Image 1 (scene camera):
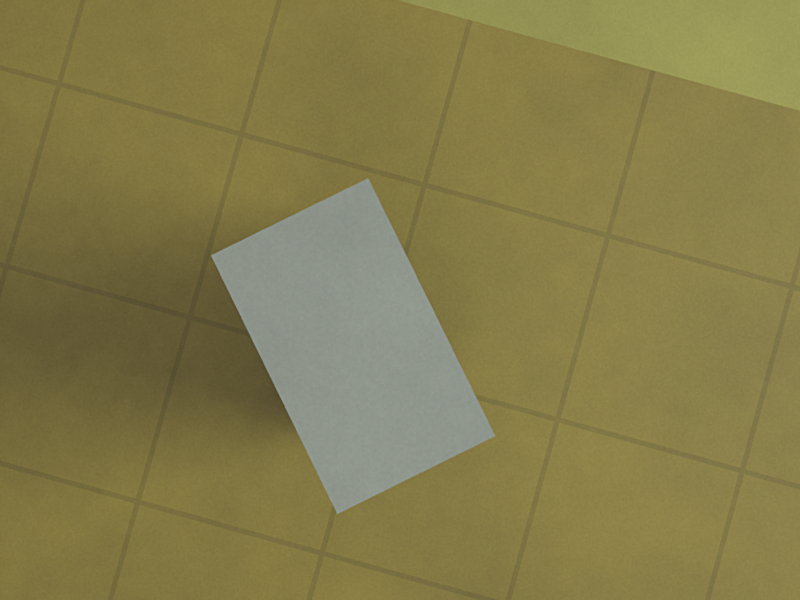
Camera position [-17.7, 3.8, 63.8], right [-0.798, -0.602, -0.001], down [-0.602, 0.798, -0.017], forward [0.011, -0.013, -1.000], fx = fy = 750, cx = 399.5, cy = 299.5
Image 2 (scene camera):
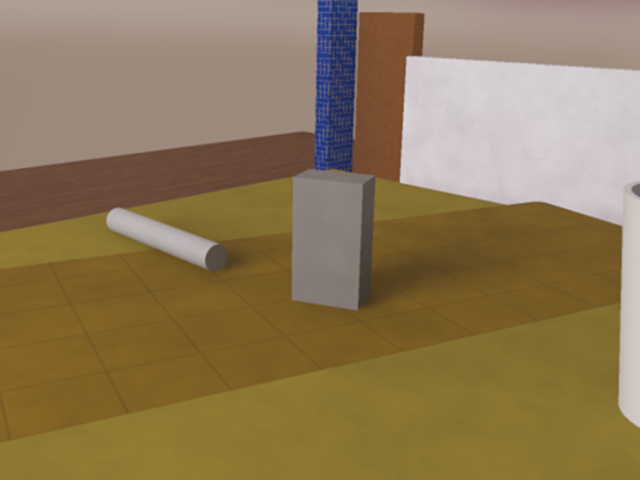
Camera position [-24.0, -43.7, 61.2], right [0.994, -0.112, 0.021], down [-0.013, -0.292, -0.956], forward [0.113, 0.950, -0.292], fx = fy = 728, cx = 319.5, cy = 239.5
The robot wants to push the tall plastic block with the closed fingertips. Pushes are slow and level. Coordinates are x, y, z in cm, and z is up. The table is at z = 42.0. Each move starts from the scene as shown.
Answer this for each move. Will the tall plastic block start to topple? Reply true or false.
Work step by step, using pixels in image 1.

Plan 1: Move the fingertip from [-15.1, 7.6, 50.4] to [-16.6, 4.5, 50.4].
Center of mass: [365, 336]
Path: [155, 396] to [328, 311]
The push is 8.4 cm up, and the edge of the base is 1.6 cm past the center of mass.
Tipping takes table friction over about 0.2, and most tables have more.
Answer: true

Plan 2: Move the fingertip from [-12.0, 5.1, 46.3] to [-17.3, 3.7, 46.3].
Center of mass: [365, 336]
Path: [171, 213] to [388, 297]
The push is 4.3 cm up, and the edge of the base is 2.9 cm past the center of mass.
Tipping takes table friction over about 0.7, and most tables have less.
Answer: false
